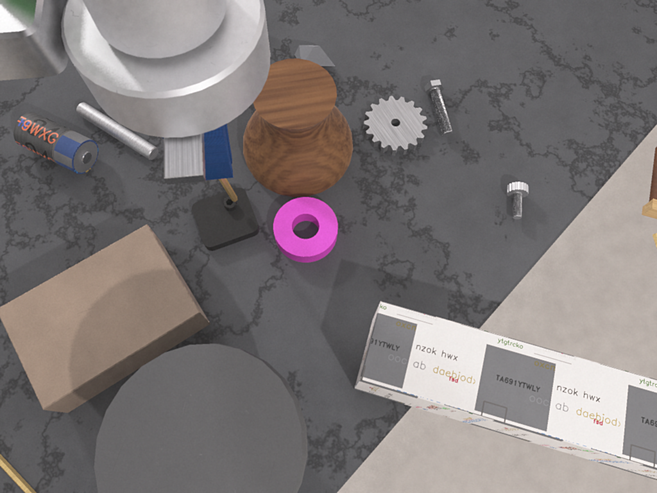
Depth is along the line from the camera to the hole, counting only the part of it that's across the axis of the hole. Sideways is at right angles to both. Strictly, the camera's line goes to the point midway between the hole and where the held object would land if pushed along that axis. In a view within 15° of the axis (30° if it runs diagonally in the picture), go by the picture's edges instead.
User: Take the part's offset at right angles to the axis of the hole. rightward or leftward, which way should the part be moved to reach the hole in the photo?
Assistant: leftward
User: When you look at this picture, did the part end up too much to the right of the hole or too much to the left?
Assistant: right
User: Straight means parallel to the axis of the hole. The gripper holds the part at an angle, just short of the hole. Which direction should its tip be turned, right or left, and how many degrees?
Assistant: Left, 5 degrees
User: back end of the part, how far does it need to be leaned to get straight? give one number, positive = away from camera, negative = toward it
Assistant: +4°
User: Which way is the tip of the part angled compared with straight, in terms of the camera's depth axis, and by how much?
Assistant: Away from the camera, 4°
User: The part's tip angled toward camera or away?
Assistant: away
